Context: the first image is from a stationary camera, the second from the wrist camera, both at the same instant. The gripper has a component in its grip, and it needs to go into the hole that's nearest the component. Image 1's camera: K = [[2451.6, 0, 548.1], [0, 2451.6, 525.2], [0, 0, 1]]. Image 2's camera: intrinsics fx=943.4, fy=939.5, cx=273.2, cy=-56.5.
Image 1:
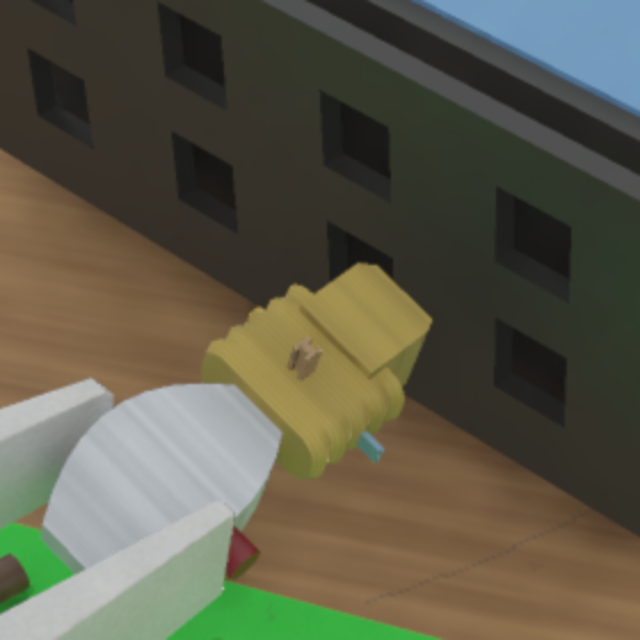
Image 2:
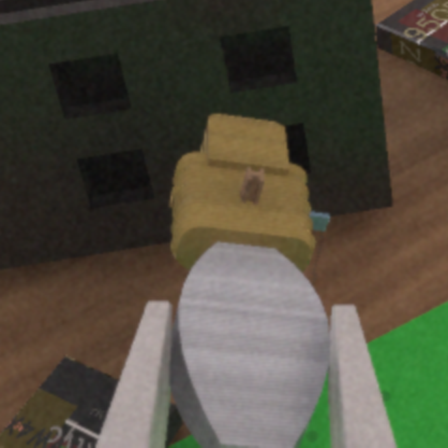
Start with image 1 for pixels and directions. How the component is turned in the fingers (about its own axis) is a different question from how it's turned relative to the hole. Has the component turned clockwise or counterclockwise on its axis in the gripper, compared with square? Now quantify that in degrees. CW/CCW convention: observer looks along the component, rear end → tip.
Clockwise, 11.6°

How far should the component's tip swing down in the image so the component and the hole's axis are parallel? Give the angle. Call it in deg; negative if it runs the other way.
0.2

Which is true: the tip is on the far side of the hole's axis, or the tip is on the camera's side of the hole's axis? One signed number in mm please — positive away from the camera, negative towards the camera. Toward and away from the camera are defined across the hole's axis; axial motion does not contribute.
4

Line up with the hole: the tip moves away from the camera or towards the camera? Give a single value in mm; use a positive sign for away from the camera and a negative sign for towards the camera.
-4

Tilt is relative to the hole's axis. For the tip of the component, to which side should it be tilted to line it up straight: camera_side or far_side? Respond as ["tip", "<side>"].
["tip", "far_side"]

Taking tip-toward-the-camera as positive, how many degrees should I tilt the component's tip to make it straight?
-2.3 degrees

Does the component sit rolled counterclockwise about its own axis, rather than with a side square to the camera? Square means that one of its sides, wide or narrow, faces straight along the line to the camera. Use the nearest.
Yes

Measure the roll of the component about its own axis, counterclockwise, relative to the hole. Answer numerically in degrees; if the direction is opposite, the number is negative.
-20.7

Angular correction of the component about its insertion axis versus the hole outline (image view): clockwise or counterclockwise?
counterclockwise
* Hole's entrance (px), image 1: (532, 244)
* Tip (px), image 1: (396, 314)
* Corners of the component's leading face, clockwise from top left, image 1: (377, 265), (432, 319), (414, 361), (361, 308)
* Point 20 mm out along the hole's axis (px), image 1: (428, 321)
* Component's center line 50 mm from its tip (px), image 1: (94, 534)
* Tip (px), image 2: (238, 140)
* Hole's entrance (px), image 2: (259, 60)
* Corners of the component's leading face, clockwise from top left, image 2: (215, 113), (274, 121), (261, 167), (203, 159)
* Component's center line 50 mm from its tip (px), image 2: (251, 420)
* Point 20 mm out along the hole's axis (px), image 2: (267, 127)
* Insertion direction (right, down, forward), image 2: [-0.08, -0.45, 0.89]
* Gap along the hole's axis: 20 mm
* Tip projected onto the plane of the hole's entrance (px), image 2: (233, 70)
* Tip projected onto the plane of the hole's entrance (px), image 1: (502, 236)
